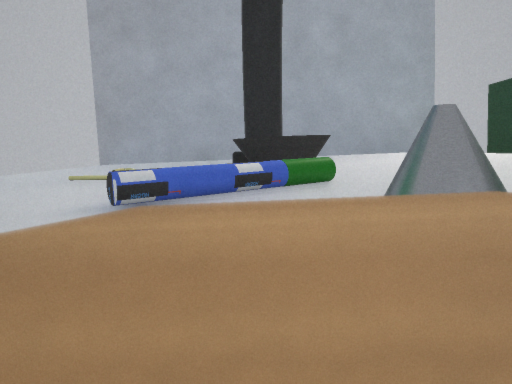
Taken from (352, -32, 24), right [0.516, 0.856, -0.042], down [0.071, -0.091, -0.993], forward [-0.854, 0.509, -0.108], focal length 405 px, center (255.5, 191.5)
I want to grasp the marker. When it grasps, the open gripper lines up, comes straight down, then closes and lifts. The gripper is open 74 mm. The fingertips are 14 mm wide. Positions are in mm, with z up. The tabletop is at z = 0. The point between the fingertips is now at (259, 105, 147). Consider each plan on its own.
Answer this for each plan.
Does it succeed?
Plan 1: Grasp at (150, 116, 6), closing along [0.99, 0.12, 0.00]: Yes
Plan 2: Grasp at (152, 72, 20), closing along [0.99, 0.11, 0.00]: No
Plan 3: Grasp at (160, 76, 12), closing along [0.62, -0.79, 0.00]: No
